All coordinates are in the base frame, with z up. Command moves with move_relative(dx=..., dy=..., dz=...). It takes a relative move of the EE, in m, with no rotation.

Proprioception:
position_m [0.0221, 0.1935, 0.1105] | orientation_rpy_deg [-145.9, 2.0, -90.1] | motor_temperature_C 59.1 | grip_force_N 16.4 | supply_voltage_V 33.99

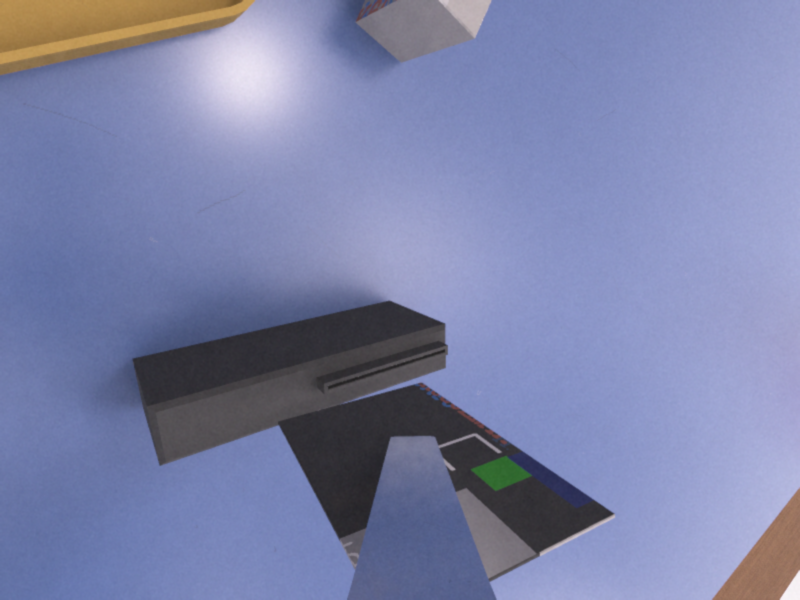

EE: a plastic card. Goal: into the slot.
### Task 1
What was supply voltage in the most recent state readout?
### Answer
33.99 V
